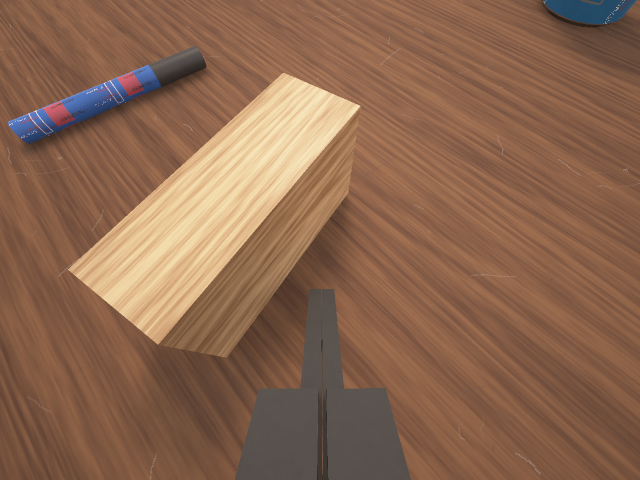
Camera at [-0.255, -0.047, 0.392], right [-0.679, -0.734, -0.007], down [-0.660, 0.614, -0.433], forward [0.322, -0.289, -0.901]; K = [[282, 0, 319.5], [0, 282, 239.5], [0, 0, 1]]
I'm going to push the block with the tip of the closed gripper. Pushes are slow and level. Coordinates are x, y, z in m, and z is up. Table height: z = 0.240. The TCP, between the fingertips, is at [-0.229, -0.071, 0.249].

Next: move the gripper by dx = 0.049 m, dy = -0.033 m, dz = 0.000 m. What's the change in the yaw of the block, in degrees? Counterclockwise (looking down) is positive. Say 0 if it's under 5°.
18

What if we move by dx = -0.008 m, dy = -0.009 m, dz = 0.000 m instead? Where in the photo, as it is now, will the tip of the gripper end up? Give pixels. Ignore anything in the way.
[345, 298]
